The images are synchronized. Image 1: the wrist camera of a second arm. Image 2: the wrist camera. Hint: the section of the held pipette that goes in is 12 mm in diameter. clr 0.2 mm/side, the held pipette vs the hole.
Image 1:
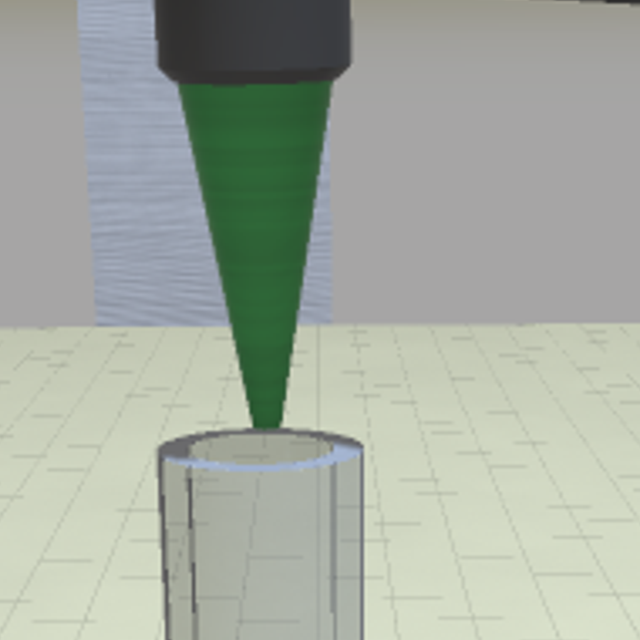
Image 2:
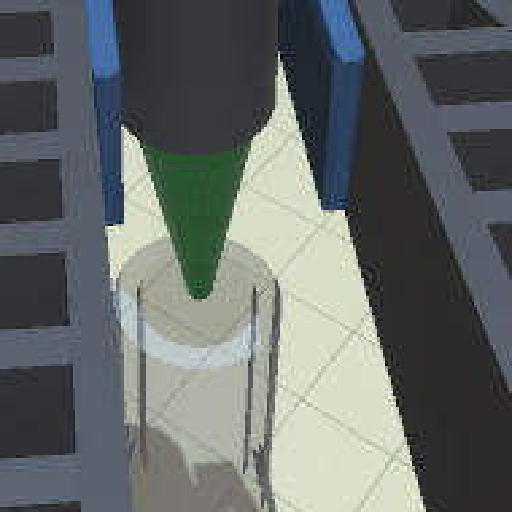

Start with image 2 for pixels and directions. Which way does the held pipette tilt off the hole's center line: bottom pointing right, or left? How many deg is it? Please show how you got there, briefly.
Bottom at (199, 290)
30 mm back along its center line: (193, 74)
If it were straight, that would be at (204, 68)
The difference has a component of 10.7 px left
At about 11.24 px/mm, that's 10.7 / 11.24 = 1.0 mm
Its back end leans asin(1.0 / 30) = 2° that way, so its bottom points right
So: right, 2°
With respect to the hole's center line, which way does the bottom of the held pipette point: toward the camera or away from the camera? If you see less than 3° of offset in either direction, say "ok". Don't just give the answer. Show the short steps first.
Bottom at (199, 290)
30 mm back along its center line: (193, 74)
If it were straight, that would be at (204, 68)
The difference has a component of 5.9 px toward the camera
At about 7.47 px/mm, that's 5.9 / 7.47 = 0.8 mm
Its back end leans asin(0.8 / 30) = 2° that way, so its bottom points away from the camera
So: ok
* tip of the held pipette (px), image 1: (267, 426)
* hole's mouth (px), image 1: (260, 448)
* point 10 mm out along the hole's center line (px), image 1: (257, 325)
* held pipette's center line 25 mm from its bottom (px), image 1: (255, 100)
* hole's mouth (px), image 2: (197, 296)
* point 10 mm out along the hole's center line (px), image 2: (198, 230)
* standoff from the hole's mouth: 1.9 mm
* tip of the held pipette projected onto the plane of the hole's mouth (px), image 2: (199, 302)
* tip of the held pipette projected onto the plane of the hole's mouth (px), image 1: (267, 449)
